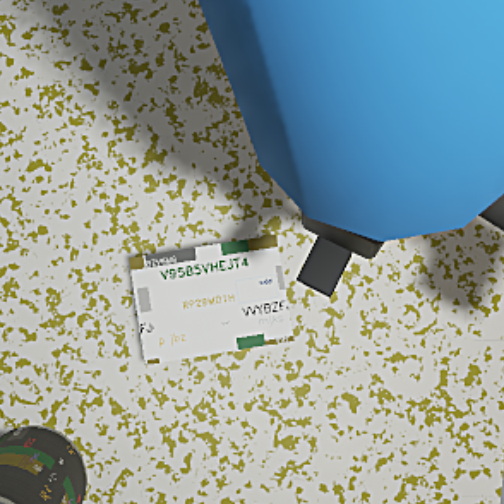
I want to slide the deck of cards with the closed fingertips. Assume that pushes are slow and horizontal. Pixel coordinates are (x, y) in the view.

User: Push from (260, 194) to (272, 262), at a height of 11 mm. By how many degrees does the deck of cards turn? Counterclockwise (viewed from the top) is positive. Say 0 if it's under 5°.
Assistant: -21
